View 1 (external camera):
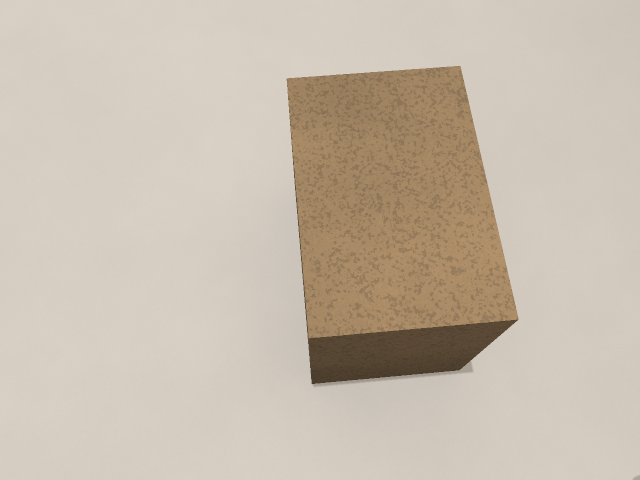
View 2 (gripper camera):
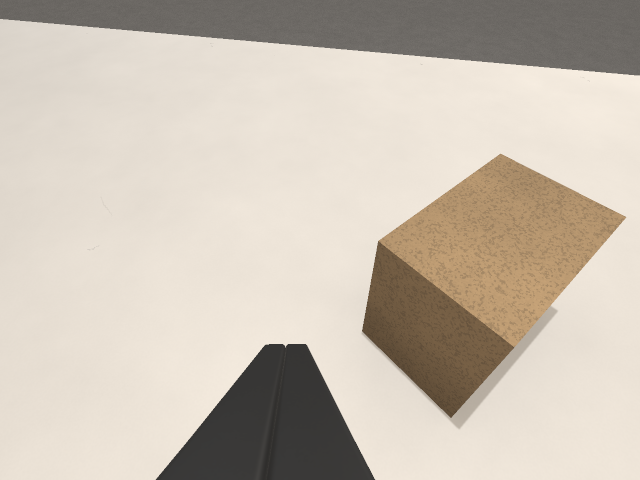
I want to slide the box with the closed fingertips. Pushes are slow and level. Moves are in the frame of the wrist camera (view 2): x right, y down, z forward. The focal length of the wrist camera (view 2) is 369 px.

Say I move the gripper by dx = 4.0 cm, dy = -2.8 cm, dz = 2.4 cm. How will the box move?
It slides, and turns clockwise by about 15° (seen from above).

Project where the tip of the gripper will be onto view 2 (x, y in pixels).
(397, 265)

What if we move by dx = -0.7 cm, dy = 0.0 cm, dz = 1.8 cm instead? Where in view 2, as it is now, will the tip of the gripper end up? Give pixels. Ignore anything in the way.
(272, 342)

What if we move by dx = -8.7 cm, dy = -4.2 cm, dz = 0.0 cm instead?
(11, 226)

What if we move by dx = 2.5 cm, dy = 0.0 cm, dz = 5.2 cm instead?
(350, 322)

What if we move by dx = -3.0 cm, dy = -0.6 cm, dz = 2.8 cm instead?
(217, 319)
